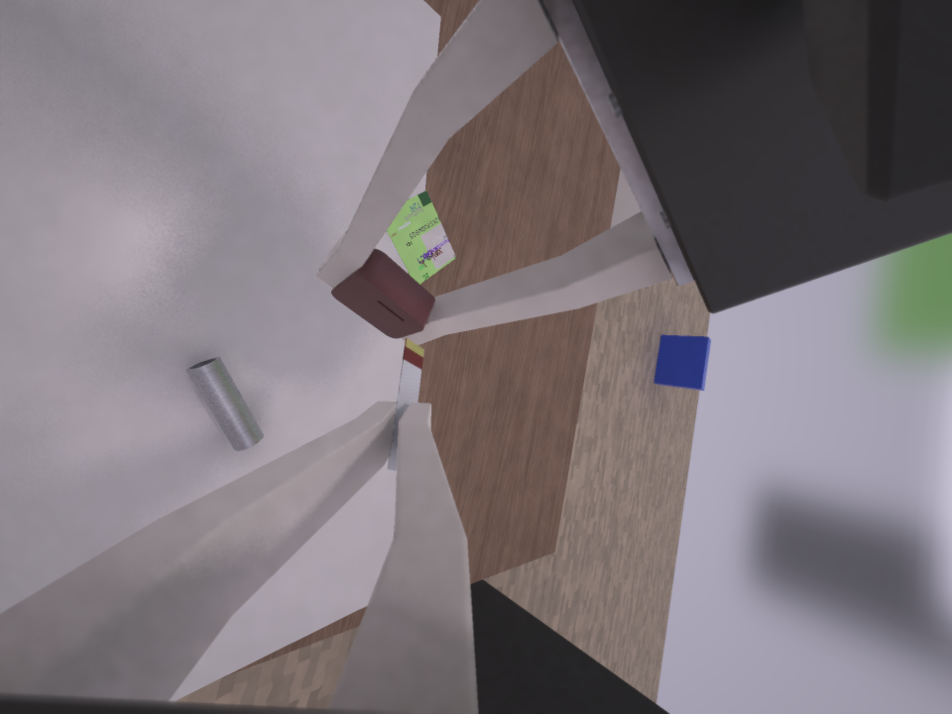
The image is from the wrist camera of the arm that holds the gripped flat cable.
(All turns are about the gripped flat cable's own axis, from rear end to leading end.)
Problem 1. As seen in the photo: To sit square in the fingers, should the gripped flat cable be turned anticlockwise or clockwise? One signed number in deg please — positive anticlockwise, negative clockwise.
-28
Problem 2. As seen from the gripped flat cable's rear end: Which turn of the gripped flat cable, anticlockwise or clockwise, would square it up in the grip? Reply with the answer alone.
Clockwise
